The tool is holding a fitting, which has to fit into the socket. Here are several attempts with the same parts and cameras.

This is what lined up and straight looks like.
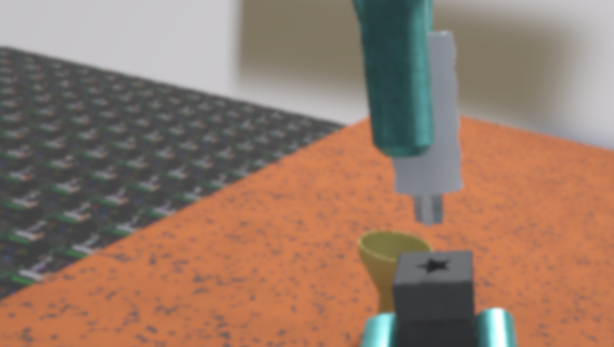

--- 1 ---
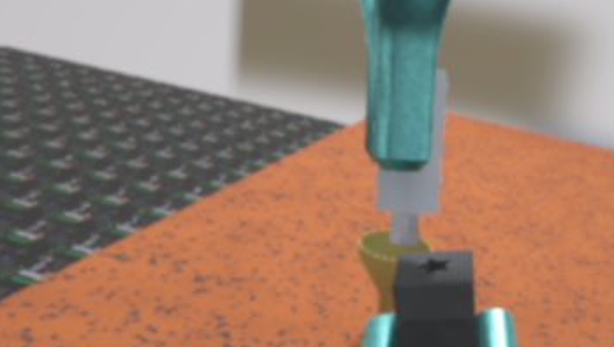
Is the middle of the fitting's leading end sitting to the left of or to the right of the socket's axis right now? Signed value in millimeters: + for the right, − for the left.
-4.6

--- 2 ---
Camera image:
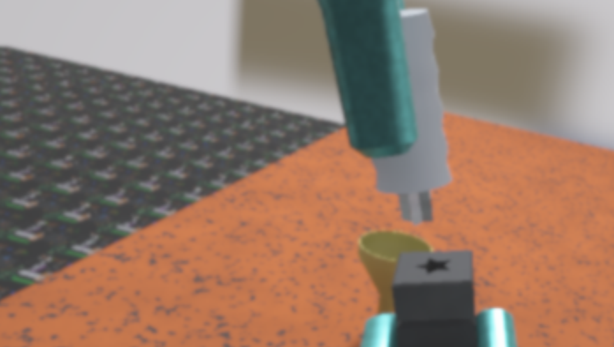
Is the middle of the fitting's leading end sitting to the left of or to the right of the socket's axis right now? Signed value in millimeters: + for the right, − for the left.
-1.7
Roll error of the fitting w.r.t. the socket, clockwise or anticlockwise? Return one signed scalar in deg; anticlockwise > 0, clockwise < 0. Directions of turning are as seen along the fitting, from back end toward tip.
3

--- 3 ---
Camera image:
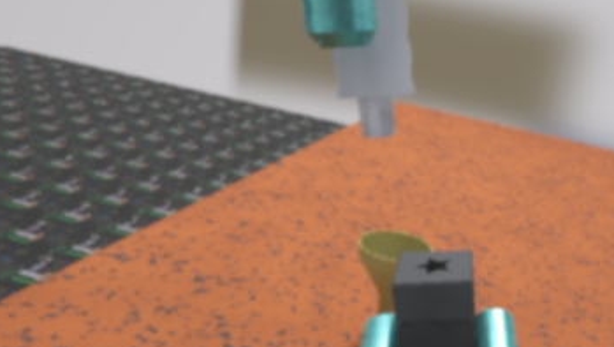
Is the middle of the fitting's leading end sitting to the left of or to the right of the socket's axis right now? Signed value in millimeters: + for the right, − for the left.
-6.5
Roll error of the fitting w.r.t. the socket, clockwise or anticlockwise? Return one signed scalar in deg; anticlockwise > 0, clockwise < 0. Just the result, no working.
0

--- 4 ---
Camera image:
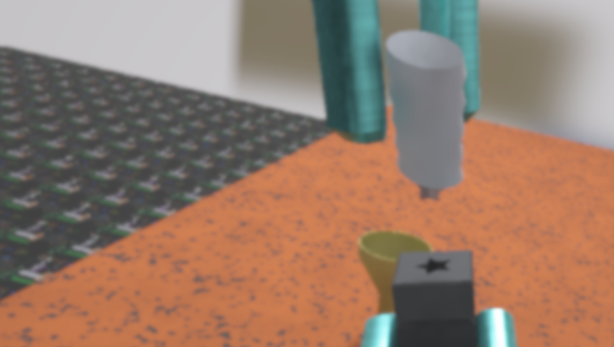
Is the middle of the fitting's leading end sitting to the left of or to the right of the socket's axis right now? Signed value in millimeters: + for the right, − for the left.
0.4

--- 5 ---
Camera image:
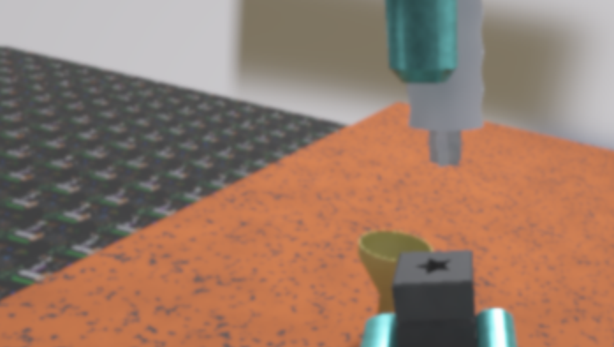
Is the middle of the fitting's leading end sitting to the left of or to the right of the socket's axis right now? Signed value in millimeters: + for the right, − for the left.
3.1
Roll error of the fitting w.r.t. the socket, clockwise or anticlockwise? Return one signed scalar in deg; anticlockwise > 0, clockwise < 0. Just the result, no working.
-7

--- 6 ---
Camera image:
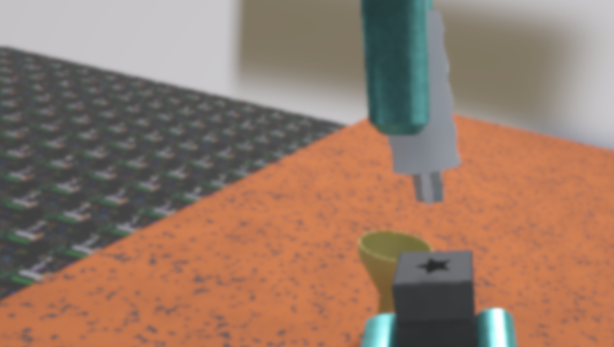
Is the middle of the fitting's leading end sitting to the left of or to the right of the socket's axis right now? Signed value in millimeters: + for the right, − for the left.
0.4
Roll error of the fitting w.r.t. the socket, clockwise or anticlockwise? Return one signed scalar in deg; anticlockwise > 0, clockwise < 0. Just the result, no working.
0

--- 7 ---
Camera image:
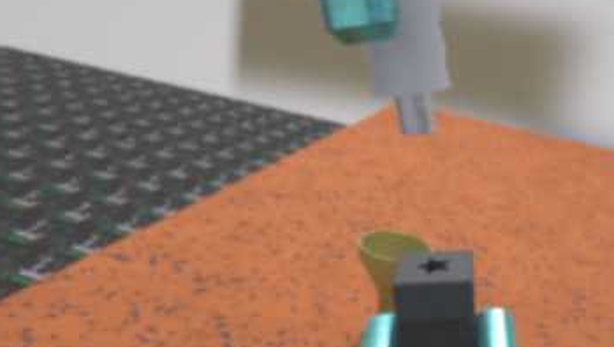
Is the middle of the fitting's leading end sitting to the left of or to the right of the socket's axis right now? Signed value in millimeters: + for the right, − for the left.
-0.8
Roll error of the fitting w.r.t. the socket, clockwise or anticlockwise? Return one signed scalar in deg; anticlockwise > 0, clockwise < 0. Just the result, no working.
-13
